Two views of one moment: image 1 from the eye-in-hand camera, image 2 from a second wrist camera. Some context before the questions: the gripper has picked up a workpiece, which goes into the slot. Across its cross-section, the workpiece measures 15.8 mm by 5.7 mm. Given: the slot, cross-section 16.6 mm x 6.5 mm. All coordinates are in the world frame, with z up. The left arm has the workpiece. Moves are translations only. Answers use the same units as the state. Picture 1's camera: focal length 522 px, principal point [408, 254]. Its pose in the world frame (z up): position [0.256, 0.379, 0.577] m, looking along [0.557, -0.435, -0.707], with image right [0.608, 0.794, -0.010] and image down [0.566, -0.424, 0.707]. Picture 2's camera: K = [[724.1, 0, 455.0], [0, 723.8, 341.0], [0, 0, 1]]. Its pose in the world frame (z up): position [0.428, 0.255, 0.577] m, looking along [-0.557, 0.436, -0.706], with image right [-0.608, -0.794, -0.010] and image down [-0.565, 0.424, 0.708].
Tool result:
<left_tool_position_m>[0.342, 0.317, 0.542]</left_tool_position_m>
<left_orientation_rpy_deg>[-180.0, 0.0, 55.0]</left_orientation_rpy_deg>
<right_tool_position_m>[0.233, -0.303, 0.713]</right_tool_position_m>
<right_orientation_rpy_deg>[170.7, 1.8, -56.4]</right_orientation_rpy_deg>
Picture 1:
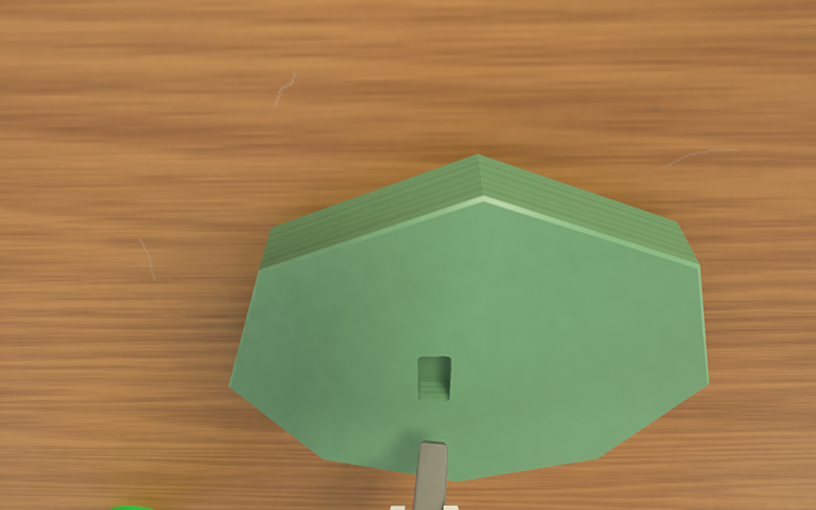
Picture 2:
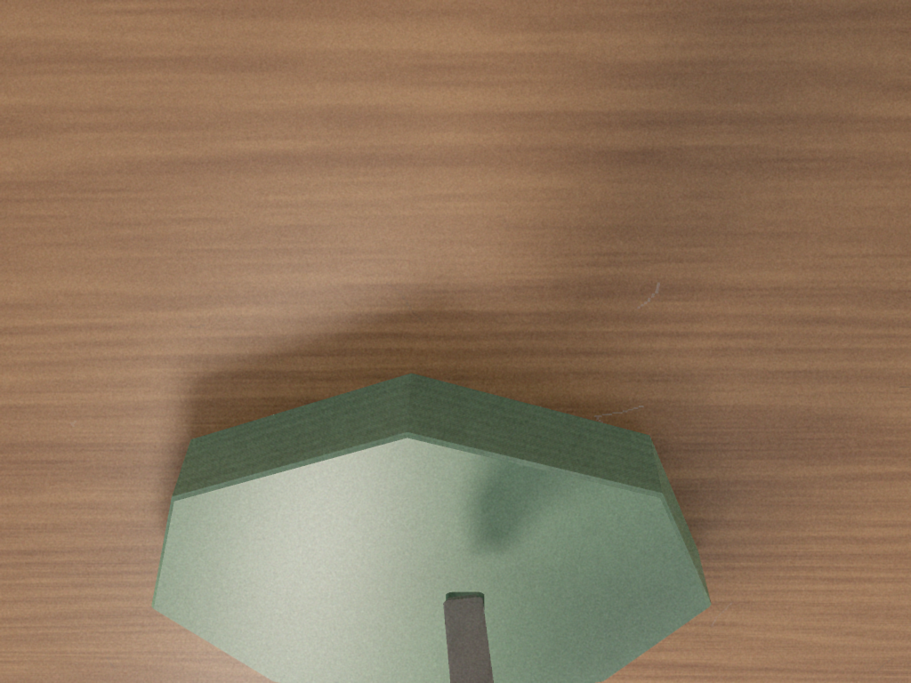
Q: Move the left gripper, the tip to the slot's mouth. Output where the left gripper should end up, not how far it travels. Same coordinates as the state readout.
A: [0.329, 0.326, 0.534]
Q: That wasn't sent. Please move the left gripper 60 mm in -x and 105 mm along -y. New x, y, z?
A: [0.282, 0.212, 0.542]
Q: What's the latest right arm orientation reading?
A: [170.7, 1.8, -56.4]
